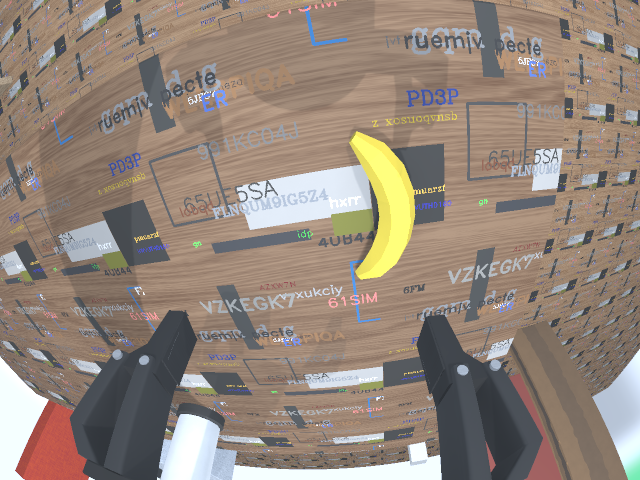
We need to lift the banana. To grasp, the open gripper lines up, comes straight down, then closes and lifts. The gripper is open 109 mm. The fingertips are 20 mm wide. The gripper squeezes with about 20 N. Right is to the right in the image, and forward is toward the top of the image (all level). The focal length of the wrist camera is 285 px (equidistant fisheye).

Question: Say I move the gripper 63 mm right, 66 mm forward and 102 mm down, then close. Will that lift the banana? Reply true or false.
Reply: false

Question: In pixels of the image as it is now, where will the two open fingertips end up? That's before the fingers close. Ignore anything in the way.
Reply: [324, 138] and [476, 147]

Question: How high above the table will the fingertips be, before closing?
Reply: 11 mm

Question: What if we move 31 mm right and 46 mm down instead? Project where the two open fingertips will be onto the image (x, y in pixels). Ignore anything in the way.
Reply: [268, 271] and [449, 271]

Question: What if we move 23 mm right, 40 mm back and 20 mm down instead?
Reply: [255, 349] and [432, 347]
